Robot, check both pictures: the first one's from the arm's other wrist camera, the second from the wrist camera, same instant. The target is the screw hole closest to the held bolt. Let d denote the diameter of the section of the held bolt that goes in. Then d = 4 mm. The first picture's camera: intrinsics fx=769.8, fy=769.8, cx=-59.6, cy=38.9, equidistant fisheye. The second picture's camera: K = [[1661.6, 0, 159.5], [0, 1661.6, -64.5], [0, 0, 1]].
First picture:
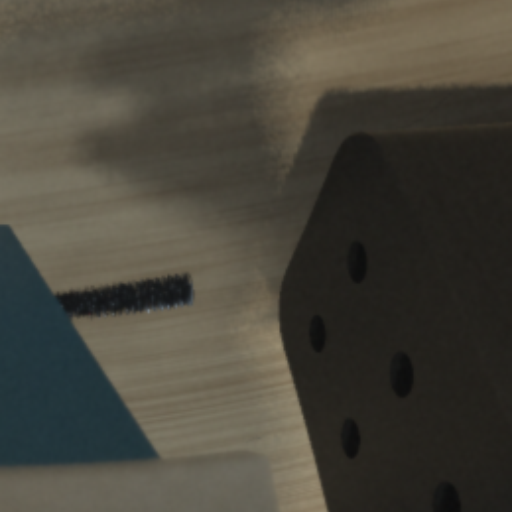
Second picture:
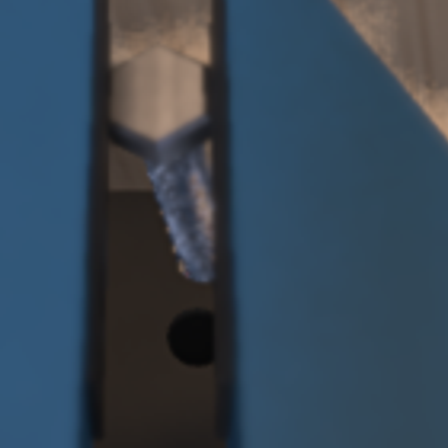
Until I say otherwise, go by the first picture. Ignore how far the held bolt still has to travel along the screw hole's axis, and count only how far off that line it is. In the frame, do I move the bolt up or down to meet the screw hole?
up
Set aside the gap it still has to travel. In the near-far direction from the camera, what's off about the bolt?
It's too near the camera.
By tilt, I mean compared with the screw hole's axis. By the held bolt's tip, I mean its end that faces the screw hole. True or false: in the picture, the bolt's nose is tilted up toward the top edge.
True
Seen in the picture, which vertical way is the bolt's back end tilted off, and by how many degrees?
Down, 4.8°
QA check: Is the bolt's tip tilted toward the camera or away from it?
The tip is tilted 6.1° toward the camera.
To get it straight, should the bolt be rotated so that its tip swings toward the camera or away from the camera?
Away from the camera
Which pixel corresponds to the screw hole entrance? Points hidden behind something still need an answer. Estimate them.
(357, 262)
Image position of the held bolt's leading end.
(190, 289)
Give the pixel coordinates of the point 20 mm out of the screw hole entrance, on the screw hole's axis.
(200, 276)
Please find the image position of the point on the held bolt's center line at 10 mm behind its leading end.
(100, 301)
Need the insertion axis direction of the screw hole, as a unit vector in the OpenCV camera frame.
[1.00, -0.01, -0.03]
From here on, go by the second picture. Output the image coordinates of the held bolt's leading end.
(205, 257)
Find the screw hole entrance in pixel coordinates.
(197, 337)
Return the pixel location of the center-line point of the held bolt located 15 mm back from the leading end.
(179, 169)
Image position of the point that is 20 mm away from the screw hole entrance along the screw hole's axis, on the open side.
(202, 242)
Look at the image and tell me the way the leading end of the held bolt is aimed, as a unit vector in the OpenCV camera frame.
[0.14, 0.54, 0.83]
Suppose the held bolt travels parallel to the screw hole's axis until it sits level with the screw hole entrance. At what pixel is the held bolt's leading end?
(199, 358)
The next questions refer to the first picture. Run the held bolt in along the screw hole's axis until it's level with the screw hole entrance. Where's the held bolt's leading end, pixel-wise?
(362, 273)
